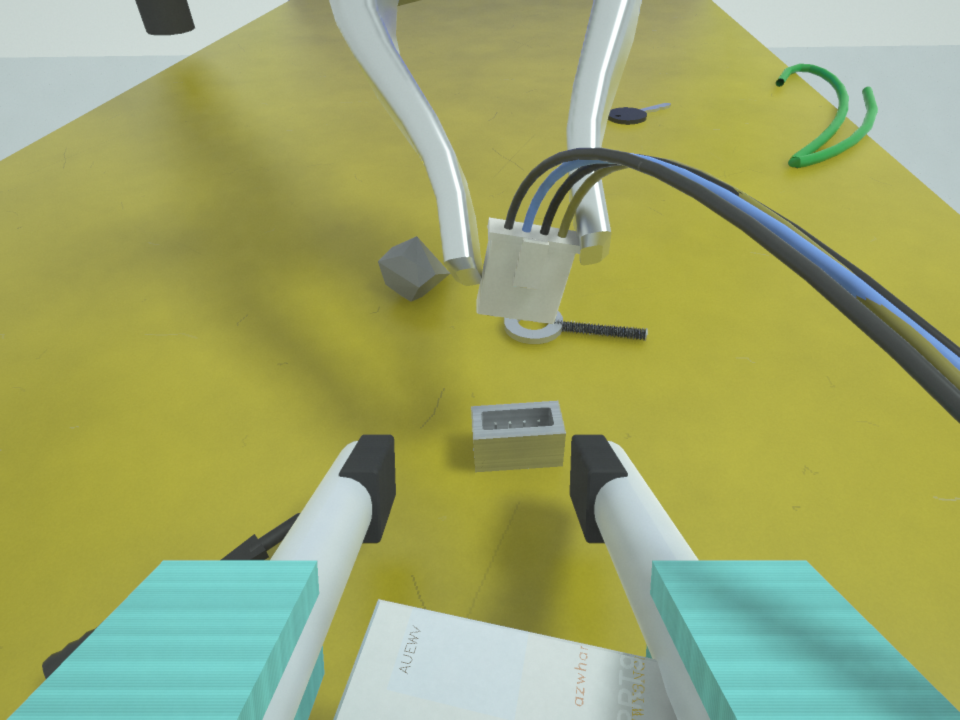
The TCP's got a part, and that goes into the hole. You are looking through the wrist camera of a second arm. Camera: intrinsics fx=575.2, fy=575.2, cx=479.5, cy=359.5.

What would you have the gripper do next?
Tilt the part's upper end 11° left, pivoting on its bottom. Twist it 3° counterclockwise, as seen from its upper end. Shift the part 1.0 mm right and 4.3 mm closer to the camera. Then slide it straight in.

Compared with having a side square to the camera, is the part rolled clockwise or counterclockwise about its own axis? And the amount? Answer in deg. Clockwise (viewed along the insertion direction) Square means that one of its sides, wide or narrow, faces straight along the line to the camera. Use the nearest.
counterclockwise, 11°

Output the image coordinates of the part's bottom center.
(514, 312)

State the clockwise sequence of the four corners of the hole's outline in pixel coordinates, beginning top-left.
(481, 411), (550, 407), (554, 425), (482, 430)

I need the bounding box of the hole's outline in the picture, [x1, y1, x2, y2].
[481, 407, 554, 430]

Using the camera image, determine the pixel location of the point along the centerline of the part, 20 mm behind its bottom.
(532, 242)

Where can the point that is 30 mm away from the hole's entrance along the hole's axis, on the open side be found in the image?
(518, 337)

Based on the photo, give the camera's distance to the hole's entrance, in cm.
16.7 cm

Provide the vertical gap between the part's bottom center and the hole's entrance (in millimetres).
34.7 mm

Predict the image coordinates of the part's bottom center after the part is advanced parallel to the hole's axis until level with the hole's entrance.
(513, 407)
